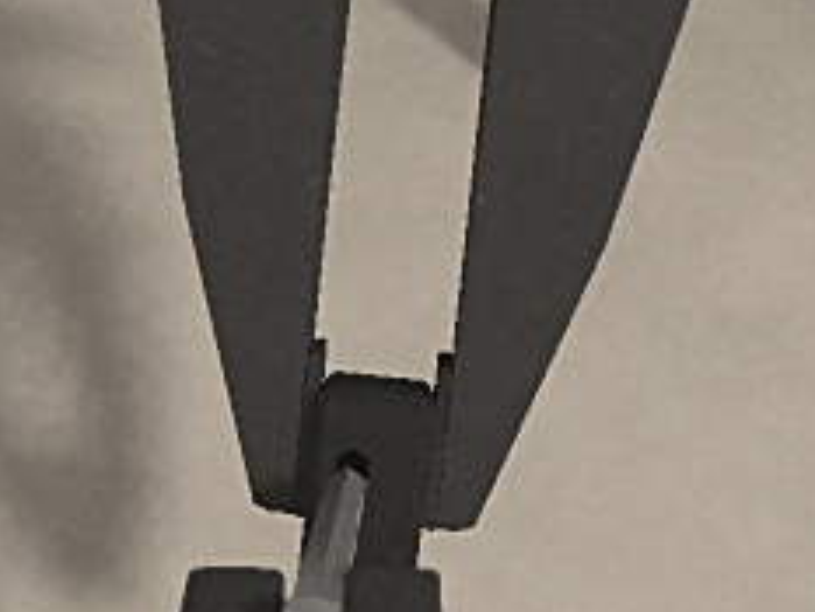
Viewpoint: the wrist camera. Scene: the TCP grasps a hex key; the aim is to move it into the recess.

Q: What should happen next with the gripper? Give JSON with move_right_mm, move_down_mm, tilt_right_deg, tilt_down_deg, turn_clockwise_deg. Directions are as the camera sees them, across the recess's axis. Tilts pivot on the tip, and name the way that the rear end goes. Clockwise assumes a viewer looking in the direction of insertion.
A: {"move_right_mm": 0.0, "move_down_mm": 0.0, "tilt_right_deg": 0, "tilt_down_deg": 0, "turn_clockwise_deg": 0}

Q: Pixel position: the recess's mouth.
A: (351, 468)

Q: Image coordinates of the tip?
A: (346, 487)

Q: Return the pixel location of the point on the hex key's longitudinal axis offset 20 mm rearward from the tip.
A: (335, 531)

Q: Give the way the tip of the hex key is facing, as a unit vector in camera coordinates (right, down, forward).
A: [0.00, -0.01, 1.00]

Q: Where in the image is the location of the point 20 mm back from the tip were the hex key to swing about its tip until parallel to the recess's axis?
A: (335, 531)

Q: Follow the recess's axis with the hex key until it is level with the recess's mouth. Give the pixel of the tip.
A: (351, 469)
